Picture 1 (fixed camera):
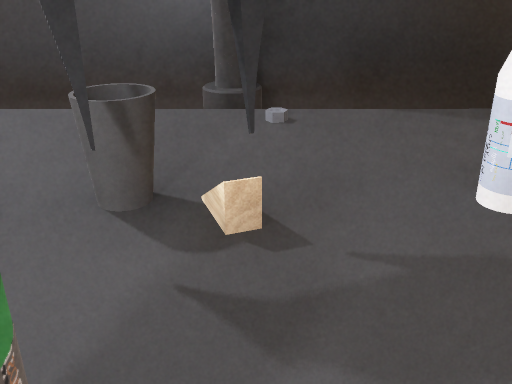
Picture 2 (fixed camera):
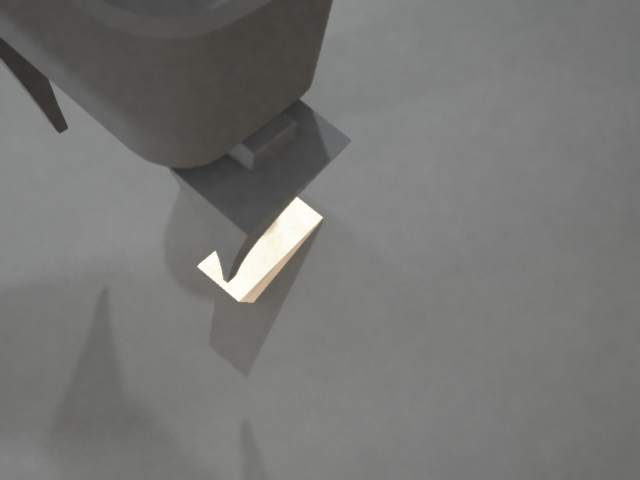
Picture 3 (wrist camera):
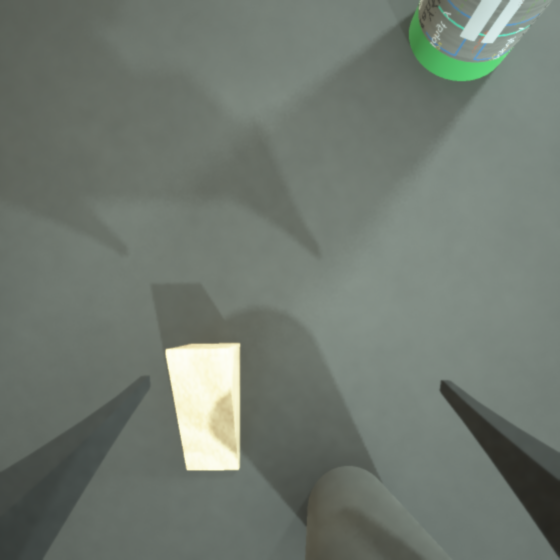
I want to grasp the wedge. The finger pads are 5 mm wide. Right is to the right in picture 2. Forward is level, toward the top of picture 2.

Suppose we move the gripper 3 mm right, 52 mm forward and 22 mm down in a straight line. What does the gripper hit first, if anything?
Nothing
